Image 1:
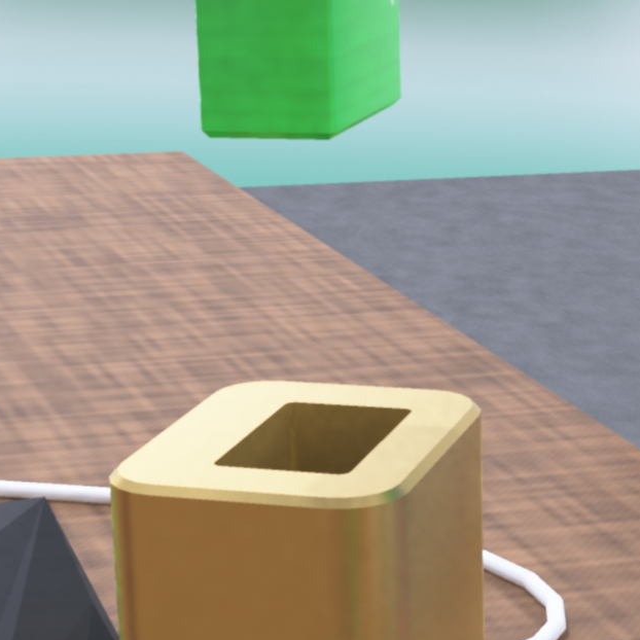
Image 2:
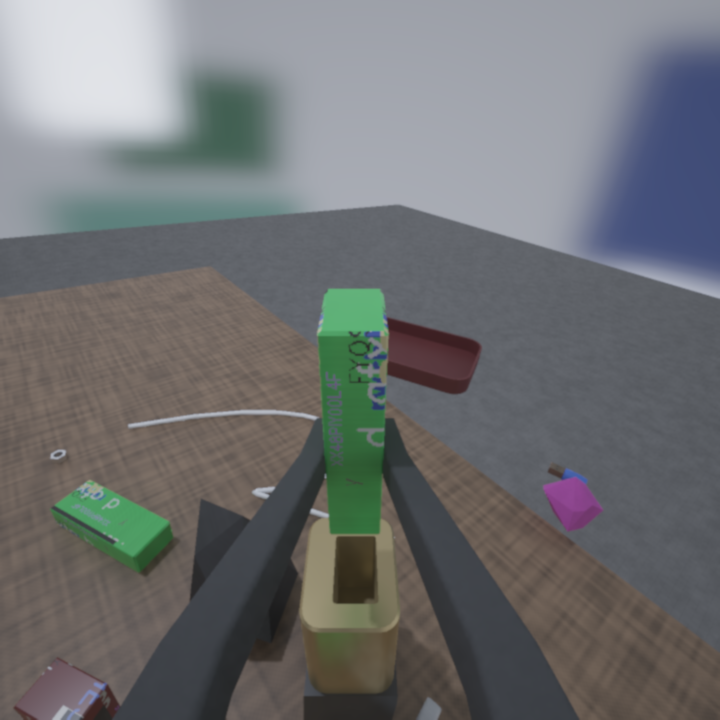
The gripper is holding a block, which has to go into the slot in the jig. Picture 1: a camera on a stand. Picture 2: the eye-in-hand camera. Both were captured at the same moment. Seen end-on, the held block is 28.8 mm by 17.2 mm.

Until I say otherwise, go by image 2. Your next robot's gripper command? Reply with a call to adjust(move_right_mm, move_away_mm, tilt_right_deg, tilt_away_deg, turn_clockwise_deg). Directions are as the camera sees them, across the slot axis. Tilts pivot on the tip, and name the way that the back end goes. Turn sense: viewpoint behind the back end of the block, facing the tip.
adjust(0.0, 0.1, 0, 0, 0)
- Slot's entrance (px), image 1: [315, 436]
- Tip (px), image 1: [304, 120]
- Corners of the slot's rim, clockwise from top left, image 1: [210, 465], [287, 401], [414, 409], [347, 475]
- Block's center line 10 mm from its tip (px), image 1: [301, 40]
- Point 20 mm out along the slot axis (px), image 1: [310, 286]
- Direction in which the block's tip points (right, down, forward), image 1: [0.04, 0.96, 0.27]
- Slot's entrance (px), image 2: [355, 567]
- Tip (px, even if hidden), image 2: [355, 501]
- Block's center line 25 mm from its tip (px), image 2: [354, 451]
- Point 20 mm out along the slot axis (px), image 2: [355, 537]
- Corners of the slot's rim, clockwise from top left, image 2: [335, 535], [376, 535], [378, 603], [332, 603]
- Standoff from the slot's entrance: 41 mm
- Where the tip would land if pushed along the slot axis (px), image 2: [355, 567]
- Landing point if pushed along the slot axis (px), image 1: [315, 436]
